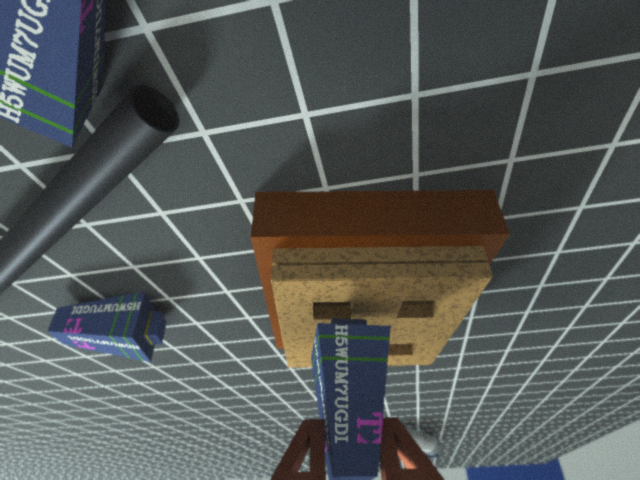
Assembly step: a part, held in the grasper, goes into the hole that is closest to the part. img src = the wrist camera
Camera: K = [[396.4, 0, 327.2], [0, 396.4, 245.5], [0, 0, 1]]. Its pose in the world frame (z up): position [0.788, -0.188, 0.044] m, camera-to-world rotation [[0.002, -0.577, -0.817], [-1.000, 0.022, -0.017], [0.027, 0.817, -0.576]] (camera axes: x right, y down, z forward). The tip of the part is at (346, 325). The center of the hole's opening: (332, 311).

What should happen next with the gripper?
Roll the part 5° counterclockwise, as seen from its tail end. Shift the part 0.0037 m left and 0.0031 m towards the camera. Then slide it straight in.
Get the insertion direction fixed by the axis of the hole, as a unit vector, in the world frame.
[0.00, 0.00, -1.00]
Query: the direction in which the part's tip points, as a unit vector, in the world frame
[0.00, -0.02, -1.00]
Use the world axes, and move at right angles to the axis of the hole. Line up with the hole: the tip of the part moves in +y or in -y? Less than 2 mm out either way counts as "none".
+y
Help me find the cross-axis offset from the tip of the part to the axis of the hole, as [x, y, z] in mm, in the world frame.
[2.9, 3.8, 0.0]
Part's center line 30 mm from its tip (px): (350, 443)
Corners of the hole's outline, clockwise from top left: (312, 302), (353, 301), (351, 319), (313, 319)
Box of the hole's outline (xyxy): [312, 301, 353, 319]
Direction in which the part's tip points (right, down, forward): [0.00, -0.82, 0.57]
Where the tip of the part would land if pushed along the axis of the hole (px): (346, 315)
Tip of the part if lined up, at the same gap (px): (333, 321)
